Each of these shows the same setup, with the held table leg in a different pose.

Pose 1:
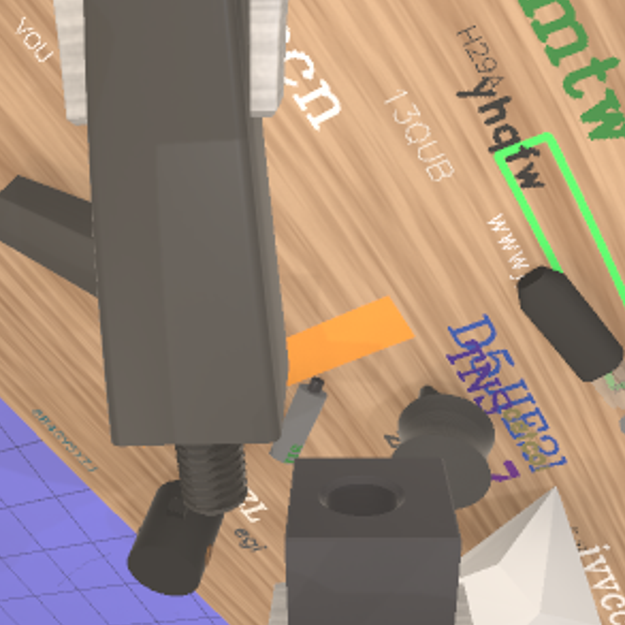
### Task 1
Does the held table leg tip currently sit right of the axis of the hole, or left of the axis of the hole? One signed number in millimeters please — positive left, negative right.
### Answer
22.0

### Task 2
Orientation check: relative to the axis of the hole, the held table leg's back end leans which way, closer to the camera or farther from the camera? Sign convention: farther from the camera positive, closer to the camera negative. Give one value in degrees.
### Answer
-9

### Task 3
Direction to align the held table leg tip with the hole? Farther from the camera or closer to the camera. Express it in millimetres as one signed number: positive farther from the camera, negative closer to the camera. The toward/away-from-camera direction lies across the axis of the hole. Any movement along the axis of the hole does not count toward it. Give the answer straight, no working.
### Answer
2.3

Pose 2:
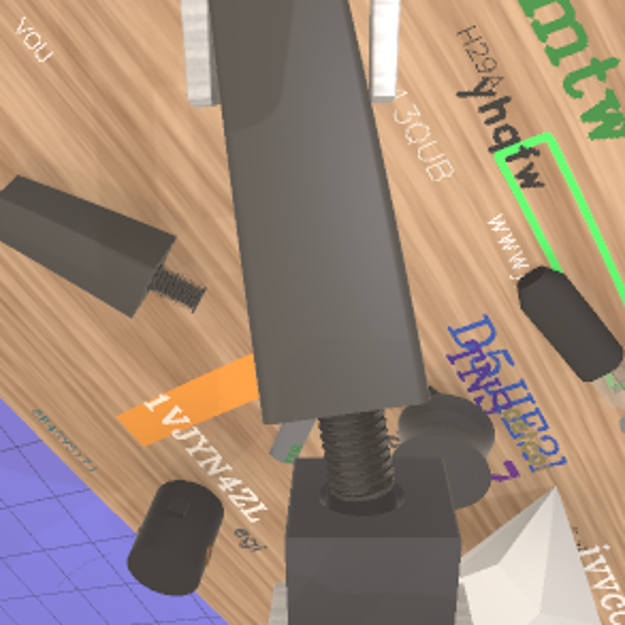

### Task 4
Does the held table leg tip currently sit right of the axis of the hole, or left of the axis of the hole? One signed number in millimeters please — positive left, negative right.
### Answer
-0.1

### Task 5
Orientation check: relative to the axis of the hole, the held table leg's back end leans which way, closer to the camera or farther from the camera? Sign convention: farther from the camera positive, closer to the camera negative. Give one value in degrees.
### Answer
0

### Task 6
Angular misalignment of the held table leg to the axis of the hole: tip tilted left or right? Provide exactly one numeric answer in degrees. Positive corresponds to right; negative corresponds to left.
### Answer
9

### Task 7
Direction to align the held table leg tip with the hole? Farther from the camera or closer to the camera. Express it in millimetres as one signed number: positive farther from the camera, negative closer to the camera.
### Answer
1.7

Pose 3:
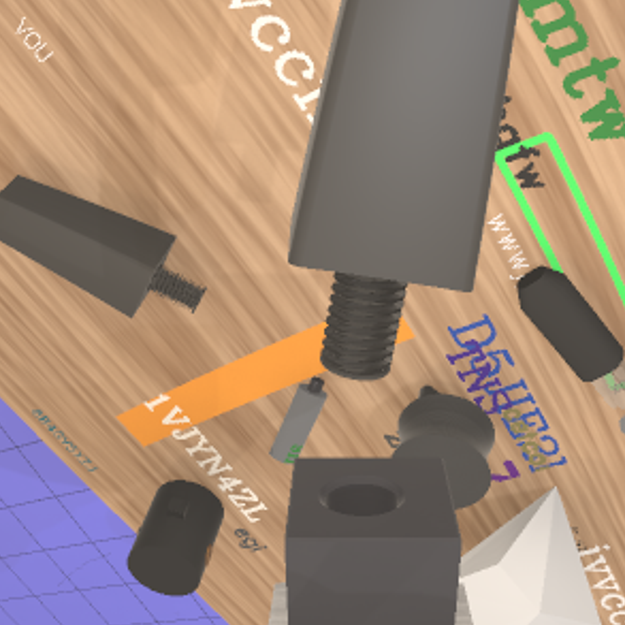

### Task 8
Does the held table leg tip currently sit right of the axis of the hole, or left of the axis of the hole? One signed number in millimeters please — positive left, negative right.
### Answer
1.2

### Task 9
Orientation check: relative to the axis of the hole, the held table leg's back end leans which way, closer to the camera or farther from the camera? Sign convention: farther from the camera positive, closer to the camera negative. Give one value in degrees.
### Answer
-5

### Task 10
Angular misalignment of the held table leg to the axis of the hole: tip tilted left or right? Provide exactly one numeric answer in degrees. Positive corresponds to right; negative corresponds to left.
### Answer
-9

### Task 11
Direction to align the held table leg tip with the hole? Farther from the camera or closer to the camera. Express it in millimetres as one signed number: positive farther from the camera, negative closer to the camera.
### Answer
4.6

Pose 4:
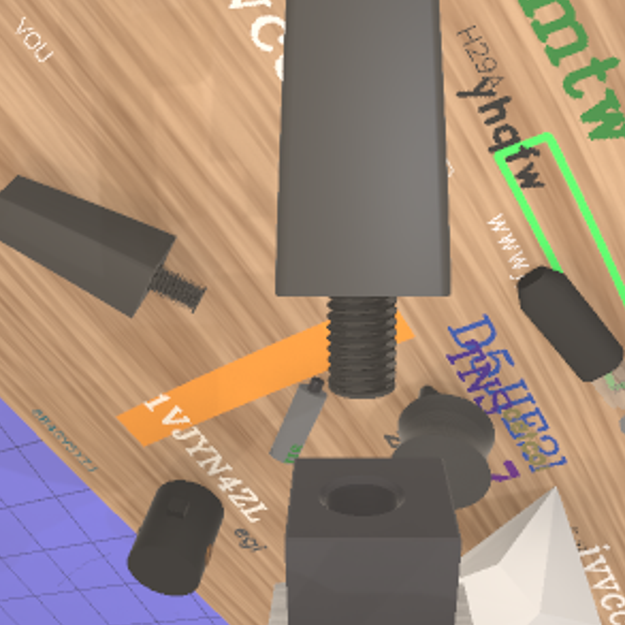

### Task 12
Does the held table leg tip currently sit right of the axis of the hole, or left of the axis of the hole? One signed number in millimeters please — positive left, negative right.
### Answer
0.1

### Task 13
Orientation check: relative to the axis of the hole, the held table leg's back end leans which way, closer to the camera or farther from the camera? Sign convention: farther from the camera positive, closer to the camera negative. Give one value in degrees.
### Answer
0

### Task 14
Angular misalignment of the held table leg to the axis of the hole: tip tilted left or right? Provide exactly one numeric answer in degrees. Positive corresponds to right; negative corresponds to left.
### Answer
0

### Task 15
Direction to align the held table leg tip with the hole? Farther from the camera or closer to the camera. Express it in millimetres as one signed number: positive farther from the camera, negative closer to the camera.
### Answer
-0.1

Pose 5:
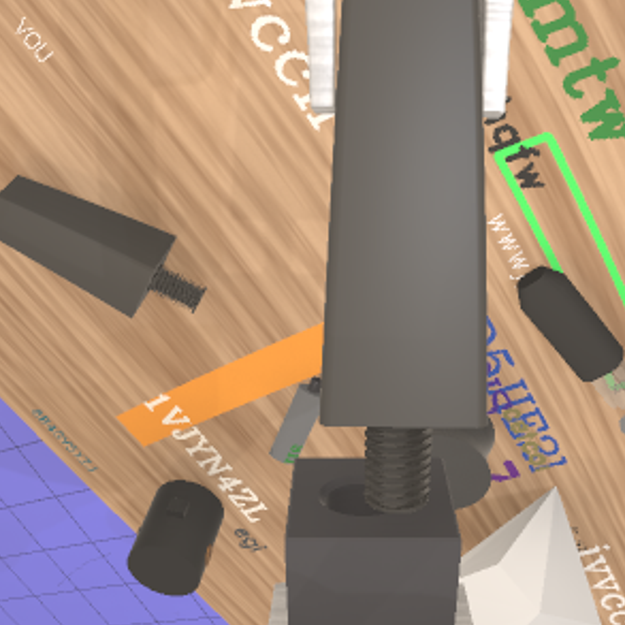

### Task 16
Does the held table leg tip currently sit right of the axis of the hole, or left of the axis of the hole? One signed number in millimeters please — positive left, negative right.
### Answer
-5.2

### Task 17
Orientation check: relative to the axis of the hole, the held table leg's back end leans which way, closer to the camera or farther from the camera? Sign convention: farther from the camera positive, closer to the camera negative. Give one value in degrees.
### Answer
0

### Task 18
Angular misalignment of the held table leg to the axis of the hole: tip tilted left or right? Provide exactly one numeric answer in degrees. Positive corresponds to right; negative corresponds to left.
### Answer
0

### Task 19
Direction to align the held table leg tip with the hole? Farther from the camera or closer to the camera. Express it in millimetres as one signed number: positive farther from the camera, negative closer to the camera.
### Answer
1.7

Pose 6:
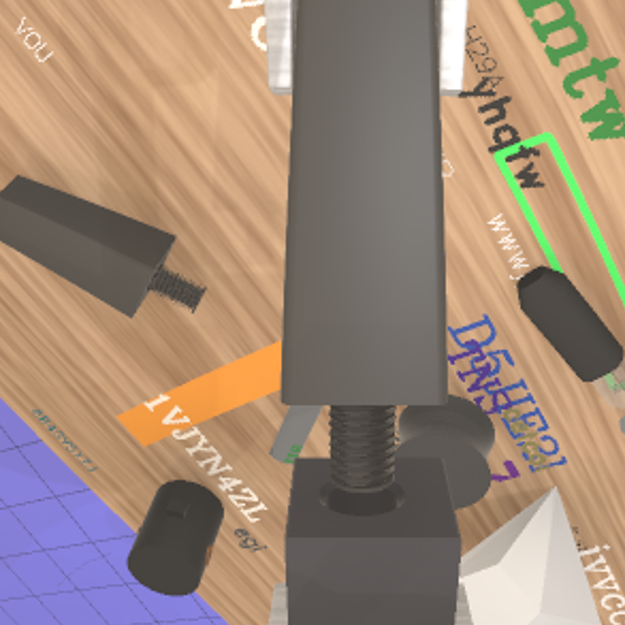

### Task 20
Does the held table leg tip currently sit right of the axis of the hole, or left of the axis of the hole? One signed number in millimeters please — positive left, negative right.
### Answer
0.0

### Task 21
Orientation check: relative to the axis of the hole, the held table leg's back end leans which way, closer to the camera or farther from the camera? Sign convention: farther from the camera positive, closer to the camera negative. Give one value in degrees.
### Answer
0

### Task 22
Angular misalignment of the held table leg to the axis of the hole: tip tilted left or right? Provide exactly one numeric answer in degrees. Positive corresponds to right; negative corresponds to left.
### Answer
0

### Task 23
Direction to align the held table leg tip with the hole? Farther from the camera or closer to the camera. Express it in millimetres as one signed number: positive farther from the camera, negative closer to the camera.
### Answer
0.0

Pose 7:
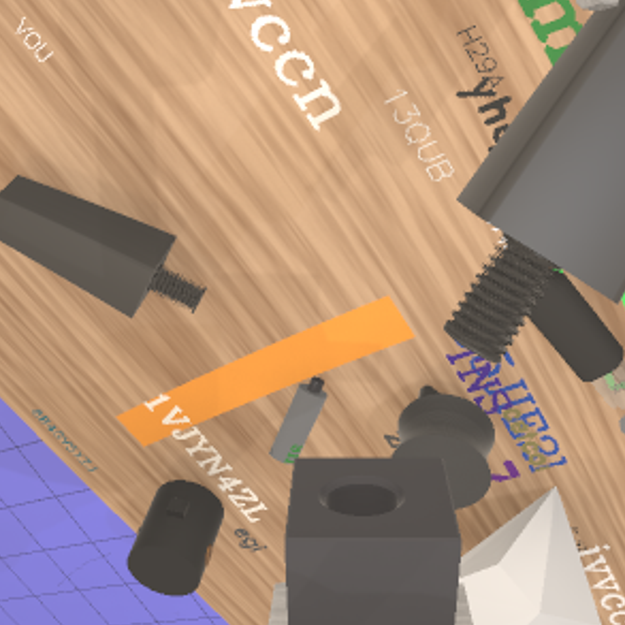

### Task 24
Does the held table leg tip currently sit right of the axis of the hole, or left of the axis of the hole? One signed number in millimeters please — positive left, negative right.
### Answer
-15.2

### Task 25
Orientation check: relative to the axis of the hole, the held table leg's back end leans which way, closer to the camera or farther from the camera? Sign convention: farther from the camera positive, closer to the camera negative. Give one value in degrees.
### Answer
6

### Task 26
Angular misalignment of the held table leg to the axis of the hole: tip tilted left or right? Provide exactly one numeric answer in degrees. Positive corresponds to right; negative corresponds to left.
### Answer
-28

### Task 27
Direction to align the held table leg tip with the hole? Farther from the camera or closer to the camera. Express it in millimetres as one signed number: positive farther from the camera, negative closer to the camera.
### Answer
-2.1

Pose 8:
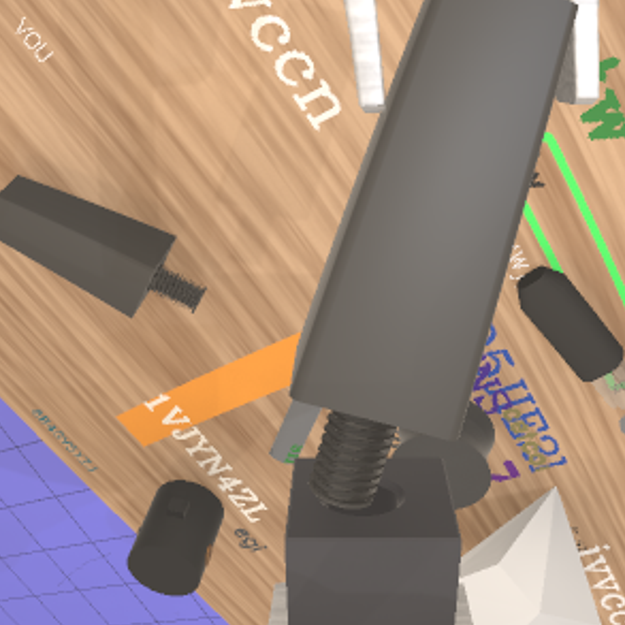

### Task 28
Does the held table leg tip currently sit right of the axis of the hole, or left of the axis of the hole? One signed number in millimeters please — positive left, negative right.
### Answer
3.2

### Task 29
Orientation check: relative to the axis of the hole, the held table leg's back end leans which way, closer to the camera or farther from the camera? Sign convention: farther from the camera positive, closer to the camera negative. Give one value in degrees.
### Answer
0

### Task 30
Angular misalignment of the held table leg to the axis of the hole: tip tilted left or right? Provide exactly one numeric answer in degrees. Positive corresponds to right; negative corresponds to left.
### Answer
-16

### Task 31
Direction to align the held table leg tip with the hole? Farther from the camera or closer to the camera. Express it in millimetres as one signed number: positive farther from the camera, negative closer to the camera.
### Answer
6.2
